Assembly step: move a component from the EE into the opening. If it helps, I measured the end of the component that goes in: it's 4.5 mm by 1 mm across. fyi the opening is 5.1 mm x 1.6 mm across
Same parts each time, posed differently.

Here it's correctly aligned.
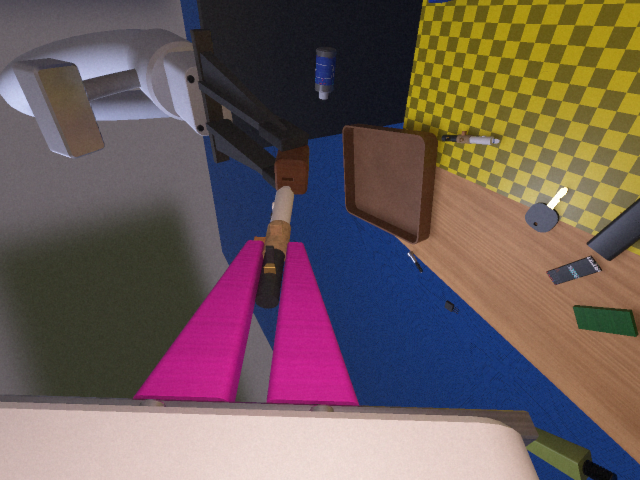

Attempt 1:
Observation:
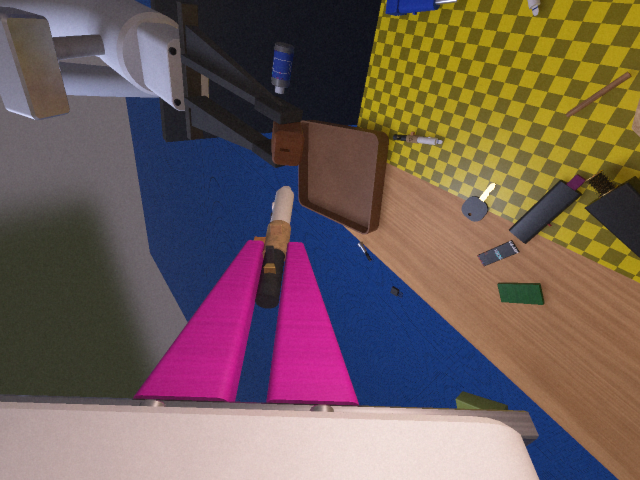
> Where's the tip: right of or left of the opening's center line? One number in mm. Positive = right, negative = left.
-1.0

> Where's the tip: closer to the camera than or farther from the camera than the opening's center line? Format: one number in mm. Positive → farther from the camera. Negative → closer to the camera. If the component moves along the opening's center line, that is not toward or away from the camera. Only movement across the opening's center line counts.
4.4

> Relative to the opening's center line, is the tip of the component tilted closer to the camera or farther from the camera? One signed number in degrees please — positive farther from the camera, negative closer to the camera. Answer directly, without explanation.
0

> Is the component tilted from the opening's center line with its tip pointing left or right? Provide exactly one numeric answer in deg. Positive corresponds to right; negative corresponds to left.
8

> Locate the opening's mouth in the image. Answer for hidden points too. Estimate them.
[284, 150]

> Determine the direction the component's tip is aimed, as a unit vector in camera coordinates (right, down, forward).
[0.01, -0.66, 0.76]

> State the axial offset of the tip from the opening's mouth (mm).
29.6 mm

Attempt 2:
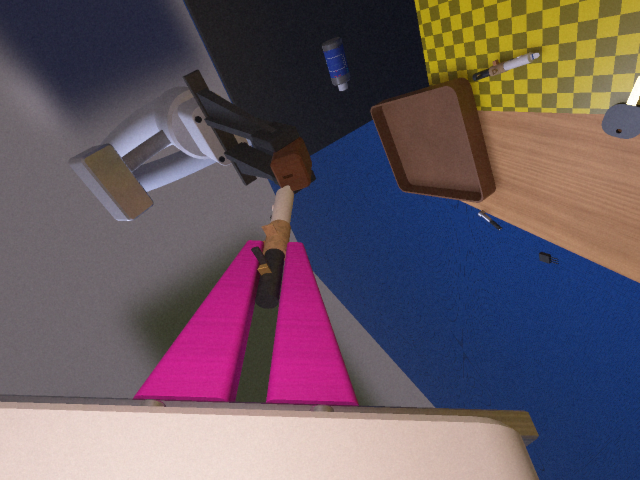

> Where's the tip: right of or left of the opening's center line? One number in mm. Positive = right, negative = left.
0.1

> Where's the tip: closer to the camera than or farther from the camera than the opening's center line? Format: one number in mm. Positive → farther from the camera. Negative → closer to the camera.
0.2

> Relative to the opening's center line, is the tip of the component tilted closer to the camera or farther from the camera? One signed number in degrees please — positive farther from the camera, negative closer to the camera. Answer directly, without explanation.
0

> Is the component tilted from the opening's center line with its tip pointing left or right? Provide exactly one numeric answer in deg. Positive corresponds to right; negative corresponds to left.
0

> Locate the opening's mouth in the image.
[287, 176]

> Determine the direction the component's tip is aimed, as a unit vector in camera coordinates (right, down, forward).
[0.01, -0.66, 0.75]

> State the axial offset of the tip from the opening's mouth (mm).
8.6 mm

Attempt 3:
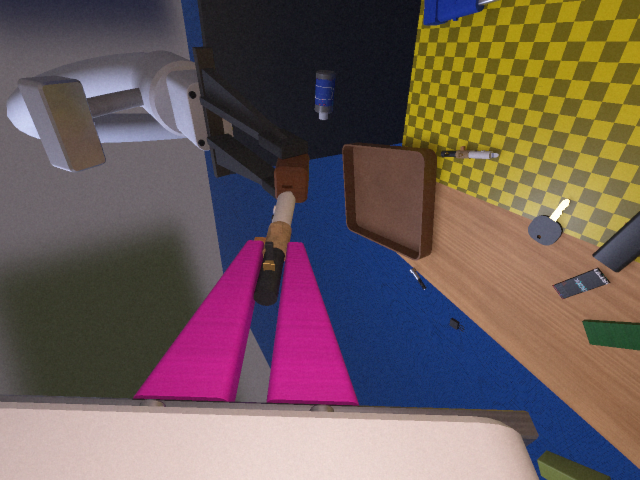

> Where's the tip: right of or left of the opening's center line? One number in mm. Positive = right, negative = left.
0.9

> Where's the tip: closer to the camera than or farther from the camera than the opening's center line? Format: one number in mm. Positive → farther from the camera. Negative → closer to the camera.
1.0

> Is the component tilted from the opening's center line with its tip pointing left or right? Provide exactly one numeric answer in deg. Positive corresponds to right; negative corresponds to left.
1

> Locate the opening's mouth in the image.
[287, 187]

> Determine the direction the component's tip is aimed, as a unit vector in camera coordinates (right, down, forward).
[0.03, -0.60, 0.80]

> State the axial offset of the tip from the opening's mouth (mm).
2.6 mm

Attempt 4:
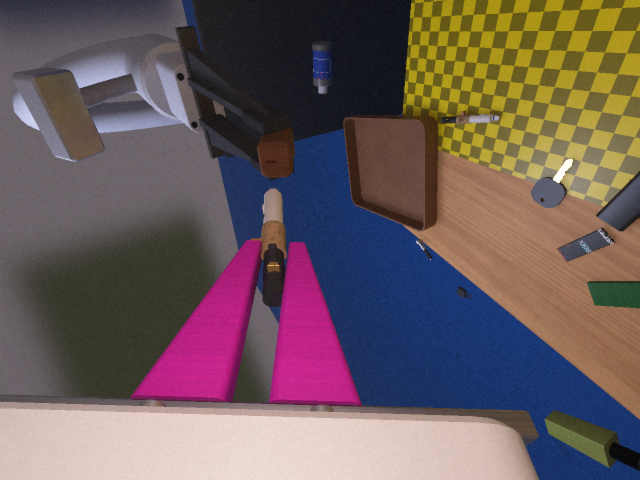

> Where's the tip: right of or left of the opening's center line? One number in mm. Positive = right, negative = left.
3.7

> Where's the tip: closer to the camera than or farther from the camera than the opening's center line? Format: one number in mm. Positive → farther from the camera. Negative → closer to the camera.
5.6

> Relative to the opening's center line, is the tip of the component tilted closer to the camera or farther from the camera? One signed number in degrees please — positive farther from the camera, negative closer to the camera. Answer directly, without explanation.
4

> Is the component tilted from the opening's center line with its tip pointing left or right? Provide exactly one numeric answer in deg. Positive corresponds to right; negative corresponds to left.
-7

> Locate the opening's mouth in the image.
[271, 162]

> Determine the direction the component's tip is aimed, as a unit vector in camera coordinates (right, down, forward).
[-0.12, -0.63, 0.77]

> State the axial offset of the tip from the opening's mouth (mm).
14.5 mm

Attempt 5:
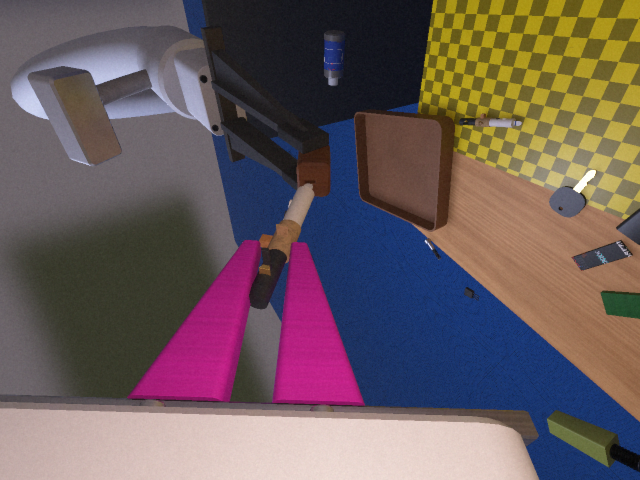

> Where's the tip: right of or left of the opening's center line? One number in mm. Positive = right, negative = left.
-0.2

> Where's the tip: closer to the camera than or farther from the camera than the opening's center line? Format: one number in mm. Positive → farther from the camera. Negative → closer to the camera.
-1.7

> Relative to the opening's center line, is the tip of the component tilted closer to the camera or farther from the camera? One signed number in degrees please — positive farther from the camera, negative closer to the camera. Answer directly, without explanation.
-1

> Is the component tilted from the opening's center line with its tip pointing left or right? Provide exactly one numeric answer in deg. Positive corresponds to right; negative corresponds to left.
12

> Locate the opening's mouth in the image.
[310, 182]

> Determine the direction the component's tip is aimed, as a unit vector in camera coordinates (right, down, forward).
[0.23, -0.67, 0.70]

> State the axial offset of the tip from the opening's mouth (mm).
4.1 mm

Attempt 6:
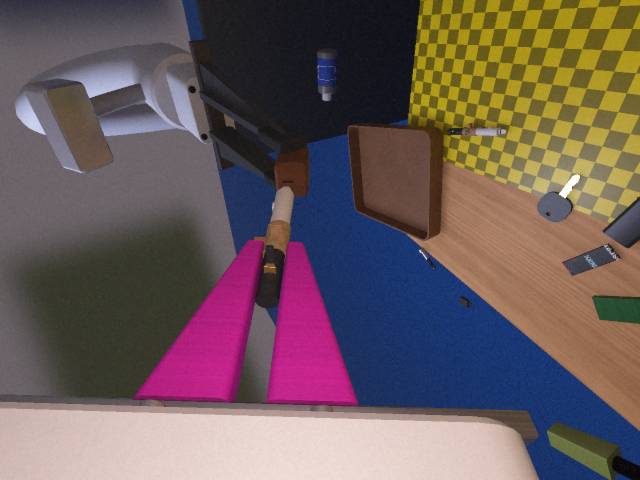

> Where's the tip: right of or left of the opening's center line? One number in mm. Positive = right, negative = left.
-0.4

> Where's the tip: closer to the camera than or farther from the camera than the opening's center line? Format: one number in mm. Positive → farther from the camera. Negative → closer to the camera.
-1.5

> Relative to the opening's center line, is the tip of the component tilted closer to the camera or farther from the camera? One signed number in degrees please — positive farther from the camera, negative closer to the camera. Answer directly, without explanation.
0

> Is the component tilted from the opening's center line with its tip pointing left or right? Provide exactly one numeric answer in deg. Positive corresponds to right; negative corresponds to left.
0

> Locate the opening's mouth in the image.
[288, 182]

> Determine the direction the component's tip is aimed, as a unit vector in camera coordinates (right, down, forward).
[0.01, -0.65, 0.76]

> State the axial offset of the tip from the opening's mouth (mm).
7.1 mm
